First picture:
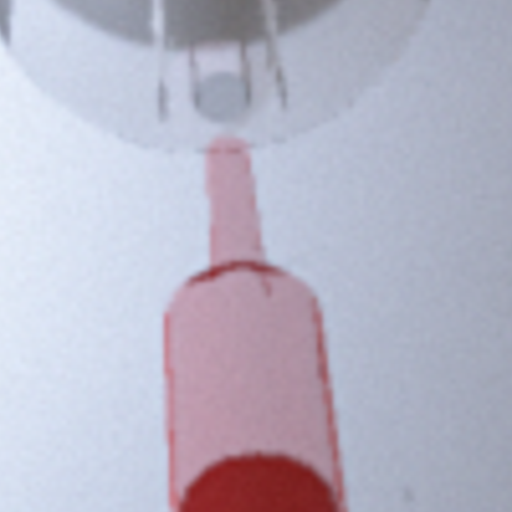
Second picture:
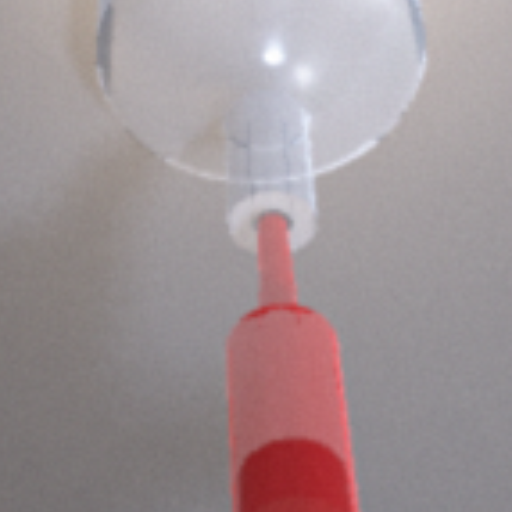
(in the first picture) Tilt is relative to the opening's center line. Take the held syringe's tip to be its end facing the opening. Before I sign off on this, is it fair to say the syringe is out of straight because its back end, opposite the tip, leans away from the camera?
Yes

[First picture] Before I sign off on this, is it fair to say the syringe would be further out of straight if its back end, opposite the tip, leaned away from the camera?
Yes

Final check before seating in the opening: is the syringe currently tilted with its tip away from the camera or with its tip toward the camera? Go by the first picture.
It is tilted with its tip 8° toward the camera.

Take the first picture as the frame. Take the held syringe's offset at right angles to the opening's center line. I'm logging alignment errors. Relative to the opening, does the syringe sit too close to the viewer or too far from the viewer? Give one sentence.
It sits too far from the viewer.

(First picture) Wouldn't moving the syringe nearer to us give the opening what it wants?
Yes

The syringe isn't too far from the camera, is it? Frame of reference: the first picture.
Yes, it is.
